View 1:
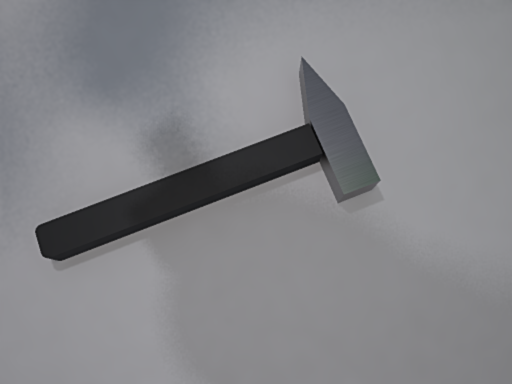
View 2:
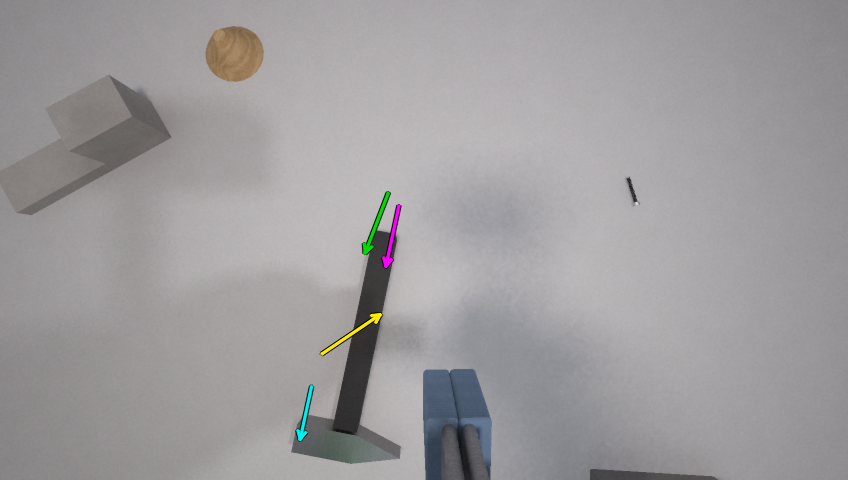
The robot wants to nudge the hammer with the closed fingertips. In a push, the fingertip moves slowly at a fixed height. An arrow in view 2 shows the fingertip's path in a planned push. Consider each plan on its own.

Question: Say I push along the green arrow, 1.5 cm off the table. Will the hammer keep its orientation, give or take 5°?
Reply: Yes.

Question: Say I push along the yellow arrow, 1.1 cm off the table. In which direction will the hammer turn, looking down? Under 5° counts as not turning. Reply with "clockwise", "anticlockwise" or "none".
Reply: clockwise
